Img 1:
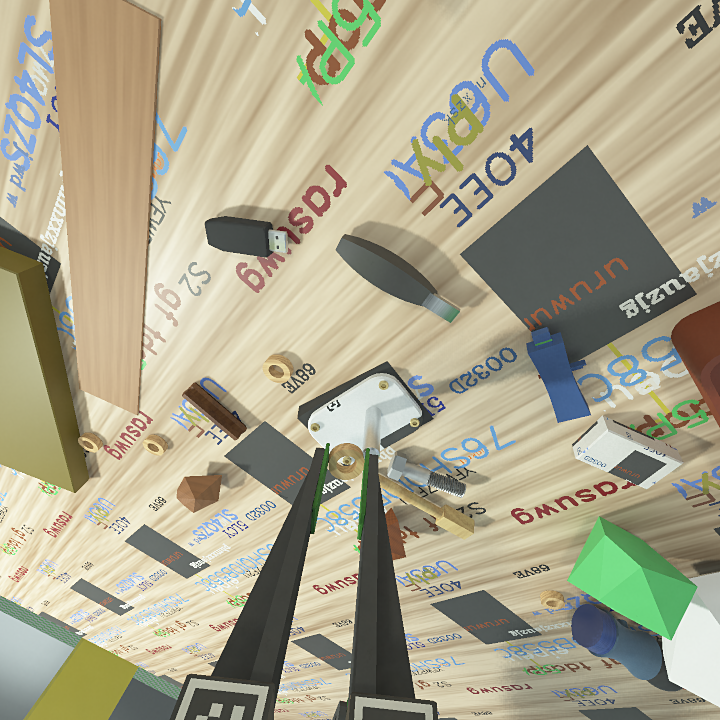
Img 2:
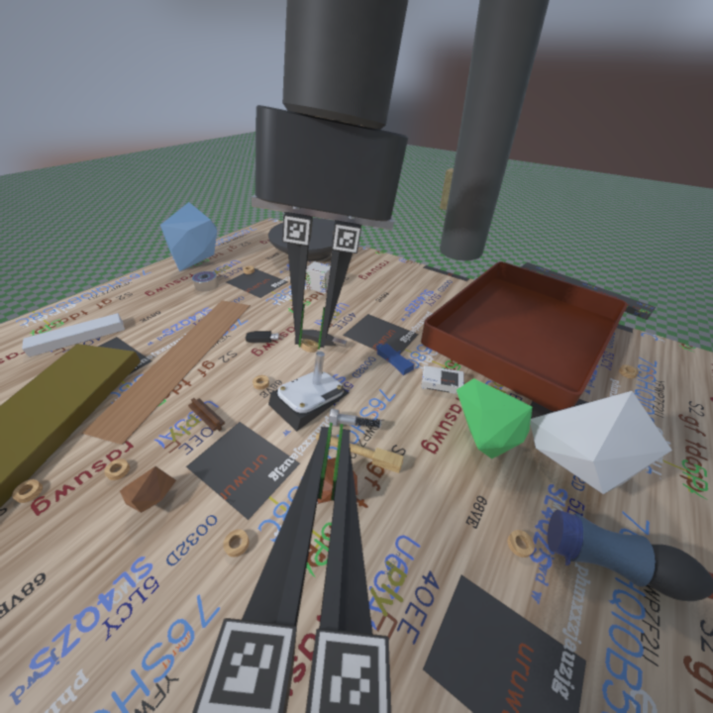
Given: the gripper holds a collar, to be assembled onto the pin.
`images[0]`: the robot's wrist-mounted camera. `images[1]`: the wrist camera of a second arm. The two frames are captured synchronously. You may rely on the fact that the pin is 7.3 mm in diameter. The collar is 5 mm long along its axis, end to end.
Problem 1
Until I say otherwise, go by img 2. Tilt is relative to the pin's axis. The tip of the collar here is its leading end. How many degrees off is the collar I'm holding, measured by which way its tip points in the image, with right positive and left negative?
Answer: -8°
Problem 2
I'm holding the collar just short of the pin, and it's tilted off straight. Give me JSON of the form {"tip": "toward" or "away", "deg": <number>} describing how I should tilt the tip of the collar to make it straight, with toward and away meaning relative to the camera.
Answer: {"tip": "away", "deg": 7}
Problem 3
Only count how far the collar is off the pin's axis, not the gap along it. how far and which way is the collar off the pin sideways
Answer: 9.6 mm left
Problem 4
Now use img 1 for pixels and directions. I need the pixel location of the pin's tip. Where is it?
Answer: (370, 455)
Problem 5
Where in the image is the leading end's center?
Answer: (345, 457)
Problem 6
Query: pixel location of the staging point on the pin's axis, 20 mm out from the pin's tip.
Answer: (368, 492)
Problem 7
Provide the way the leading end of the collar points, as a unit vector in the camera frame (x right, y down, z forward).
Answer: [-0.12, -0.36, 0.92]
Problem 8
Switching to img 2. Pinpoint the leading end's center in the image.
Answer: (308, 348)
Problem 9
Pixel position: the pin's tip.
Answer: (320, 352)
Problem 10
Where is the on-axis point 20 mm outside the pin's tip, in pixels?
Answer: (323, 331)
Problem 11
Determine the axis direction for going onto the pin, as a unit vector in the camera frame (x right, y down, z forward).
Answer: [-0.17, 0.83, 0.53]
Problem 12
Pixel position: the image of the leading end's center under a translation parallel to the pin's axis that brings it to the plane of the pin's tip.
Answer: (308, 351)
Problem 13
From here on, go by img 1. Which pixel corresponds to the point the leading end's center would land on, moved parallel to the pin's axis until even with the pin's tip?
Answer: (346, 452)
